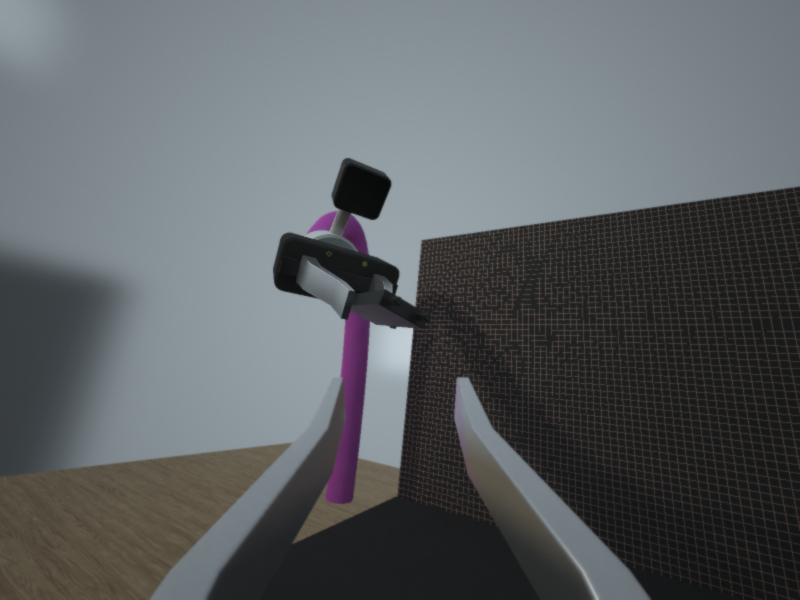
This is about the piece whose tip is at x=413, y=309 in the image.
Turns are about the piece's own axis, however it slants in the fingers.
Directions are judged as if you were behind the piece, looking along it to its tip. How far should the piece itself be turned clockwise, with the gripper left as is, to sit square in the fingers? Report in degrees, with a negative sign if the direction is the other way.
16
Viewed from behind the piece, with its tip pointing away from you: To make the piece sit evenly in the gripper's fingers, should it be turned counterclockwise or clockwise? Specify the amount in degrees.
16 deg clockwise
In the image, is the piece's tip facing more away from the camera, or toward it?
Toward
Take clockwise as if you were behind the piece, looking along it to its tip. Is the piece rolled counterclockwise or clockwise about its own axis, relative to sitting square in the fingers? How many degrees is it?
16 deg counterclockwise
